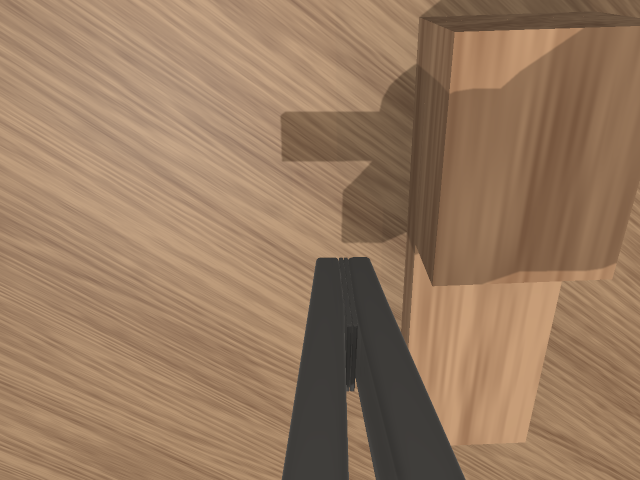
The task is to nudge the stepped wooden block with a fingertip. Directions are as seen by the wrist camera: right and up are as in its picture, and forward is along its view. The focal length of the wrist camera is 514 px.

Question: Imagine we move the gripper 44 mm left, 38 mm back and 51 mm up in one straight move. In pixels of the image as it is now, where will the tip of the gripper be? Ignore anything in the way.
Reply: [130, 48]

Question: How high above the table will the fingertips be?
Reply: 41 mm

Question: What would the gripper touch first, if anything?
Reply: Nothing
